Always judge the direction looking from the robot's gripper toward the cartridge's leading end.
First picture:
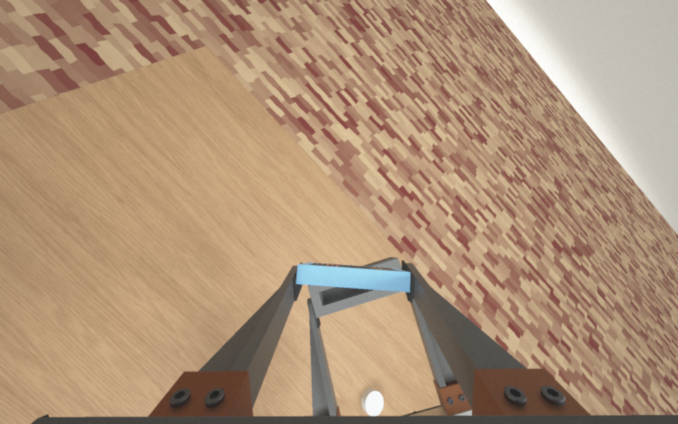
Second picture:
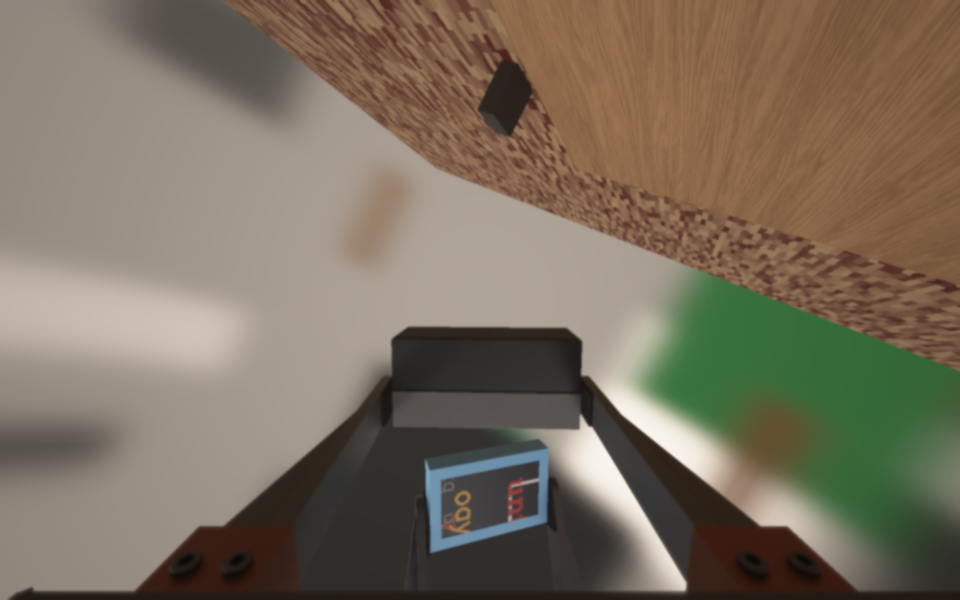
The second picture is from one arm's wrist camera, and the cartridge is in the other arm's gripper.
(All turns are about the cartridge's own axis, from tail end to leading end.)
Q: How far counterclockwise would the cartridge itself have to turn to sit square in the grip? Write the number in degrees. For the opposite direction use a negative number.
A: 5
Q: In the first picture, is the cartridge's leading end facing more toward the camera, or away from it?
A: Away
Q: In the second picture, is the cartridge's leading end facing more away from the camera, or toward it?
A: Toward
